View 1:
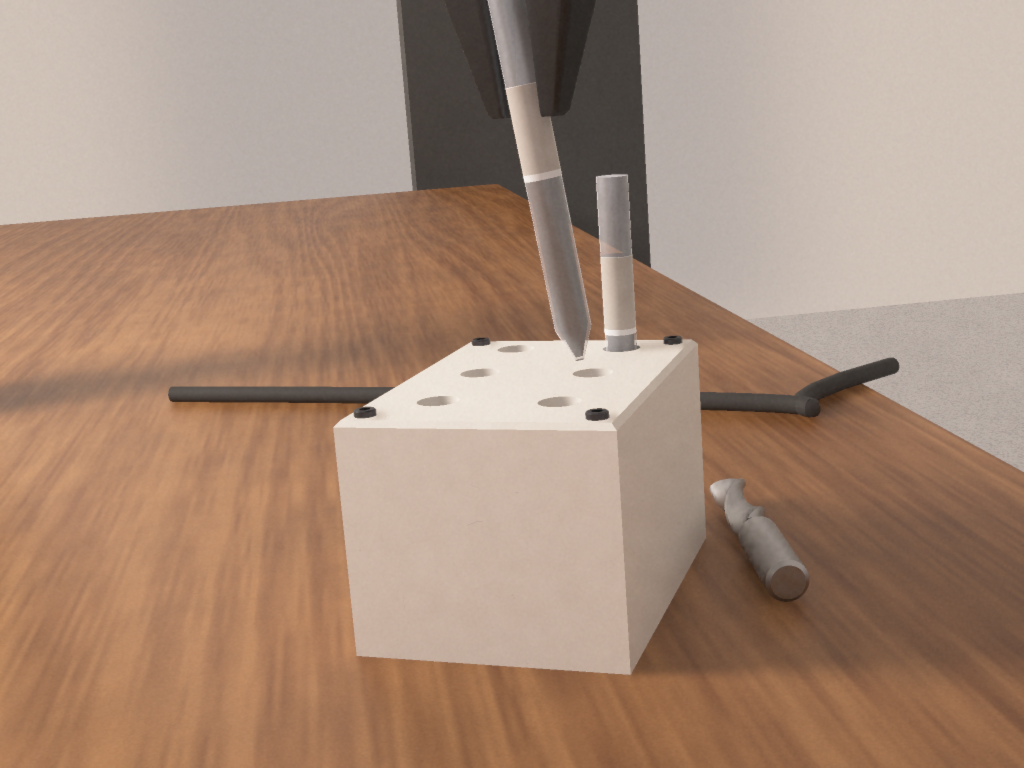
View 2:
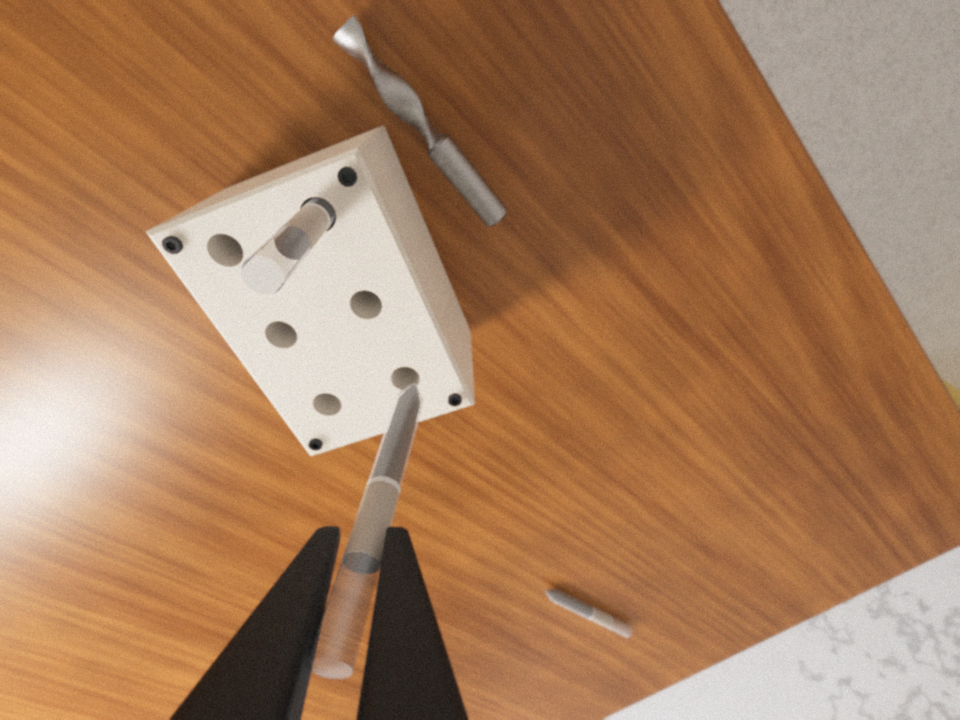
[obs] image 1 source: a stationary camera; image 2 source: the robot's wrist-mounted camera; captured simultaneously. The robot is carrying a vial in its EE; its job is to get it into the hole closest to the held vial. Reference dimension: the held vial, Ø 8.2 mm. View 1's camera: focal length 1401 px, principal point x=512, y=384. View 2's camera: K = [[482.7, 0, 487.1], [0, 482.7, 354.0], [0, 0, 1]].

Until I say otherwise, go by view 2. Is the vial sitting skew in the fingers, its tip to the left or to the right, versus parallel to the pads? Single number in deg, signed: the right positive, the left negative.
6.5
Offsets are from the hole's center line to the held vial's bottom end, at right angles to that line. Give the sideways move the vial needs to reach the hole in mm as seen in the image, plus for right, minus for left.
-3.2 mm
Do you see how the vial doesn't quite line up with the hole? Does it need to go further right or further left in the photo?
It needs to go further left.
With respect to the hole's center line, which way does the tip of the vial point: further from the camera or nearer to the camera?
nearer
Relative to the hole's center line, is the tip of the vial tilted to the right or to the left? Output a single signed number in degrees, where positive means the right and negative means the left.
6.0
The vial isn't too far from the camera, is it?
No, it isn't.
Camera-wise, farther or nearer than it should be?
Nearer
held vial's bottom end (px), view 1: x=579, y=359
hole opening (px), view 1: x=559, y=401
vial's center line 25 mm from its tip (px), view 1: x=557, y=250
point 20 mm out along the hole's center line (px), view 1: x=553, y=313
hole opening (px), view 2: x=405, y=378
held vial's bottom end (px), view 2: x=414, y=385
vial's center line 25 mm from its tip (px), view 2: x=397, y=441
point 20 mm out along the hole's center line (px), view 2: x=399, y=415
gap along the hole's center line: 0.92 cm
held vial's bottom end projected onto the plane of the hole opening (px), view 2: x=416, y=370
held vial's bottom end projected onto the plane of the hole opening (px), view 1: x=582, y=399
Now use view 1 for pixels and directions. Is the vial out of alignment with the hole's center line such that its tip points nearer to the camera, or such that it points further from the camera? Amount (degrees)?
nearer, 1.0°
